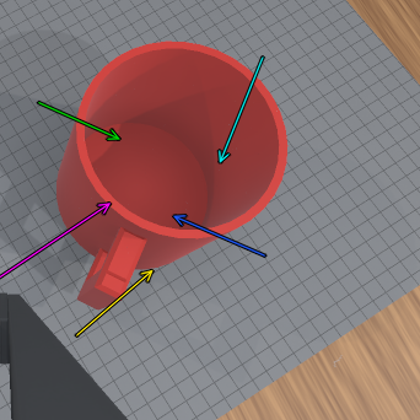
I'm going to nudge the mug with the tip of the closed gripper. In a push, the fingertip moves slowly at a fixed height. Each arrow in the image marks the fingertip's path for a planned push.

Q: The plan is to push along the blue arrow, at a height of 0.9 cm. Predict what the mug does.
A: It slides along with almost no turn.
